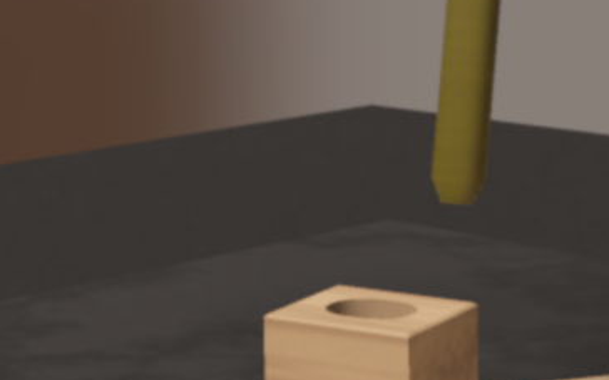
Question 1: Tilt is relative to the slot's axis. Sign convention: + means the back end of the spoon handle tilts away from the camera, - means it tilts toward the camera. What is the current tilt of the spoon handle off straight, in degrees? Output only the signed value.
+7
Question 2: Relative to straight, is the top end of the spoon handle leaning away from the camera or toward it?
It leans 7 degrees away from the camera.
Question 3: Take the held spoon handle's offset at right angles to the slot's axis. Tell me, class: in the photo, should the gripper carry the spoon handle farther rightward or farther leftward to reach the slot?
It should carry it farther leftward.
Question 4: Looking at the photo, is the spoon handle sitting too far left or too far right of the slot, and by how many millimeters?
Too far right, 13.8 mm
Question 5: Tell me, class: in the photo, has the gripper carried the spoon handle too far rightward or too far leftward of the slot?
It has carried it too far rightward.
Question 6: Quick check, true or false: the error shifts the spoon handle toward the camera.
False
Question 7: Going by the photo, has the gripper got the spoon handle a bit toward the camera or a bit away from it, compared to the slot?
A bit away from the camera, 22.9 mm.
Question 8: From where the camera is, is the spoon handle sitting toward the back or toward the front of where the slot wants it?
back
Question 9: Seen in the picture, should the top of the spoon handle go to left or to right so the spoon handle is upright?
left
